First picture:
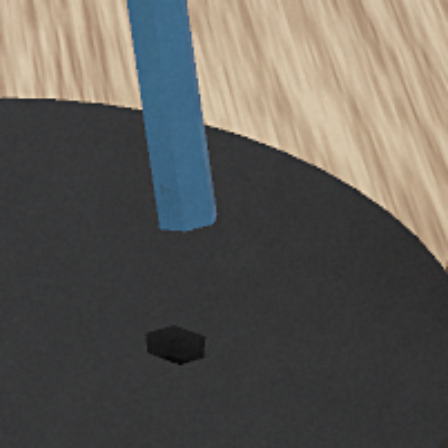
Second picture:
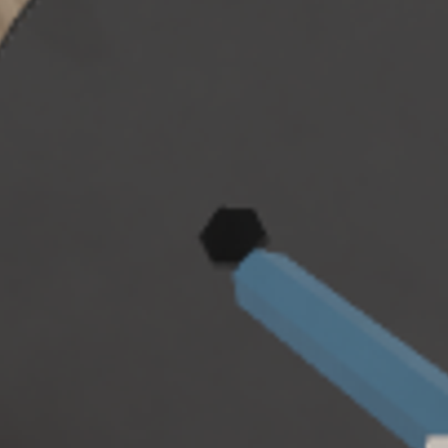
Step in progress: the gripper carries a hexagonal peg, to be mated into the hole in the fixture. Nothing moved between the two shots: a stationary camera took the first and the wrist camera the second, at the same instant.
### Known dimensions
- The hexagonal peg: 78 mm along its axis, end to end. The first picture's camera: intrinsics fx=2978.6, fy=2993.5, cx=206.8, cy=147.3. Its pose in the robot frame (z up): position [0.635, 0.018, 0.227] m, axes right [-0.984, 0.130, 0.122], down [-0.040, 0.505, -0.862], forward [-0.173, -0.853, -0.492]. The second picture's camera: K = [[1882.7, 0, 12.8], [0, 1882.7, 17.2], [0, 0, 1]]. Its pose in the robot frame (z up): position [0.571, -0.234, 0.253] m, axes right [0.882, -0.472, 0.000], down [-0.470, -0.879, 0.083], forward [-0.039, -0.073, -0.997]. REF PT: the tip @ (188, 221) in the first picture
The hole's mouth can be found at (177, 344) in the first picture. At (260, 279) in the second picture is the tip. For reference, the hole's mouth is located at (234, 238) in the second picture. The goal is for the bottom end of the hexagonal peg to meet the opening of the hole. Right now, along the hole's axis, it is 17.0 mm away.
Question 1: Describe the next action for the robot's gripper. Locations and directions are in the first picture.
Tilt the hexagonal peg's back end 16° right and 14° closer to the camera, pivoting on its tip. Twist it 12° counterclockwise, as seen from its back end. Shift the hexagonal peg 1 mm right and 2 mm closer to the camera. Then slide it straight in.
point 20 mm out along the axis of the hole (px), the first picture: (196, 207)
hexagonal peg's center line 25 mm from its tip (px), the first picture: (160, 24)
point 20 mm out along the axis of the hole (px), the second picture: (254, 274)
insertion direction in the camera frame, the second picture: [0.00, -0.08, 1.00]
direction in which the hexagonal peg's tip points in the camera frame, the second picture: [-0.32, -0.22, 0.92]
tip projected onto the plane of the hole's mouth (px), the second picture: (243, 249)
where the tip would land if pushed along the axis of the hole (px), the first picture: (172, 337)
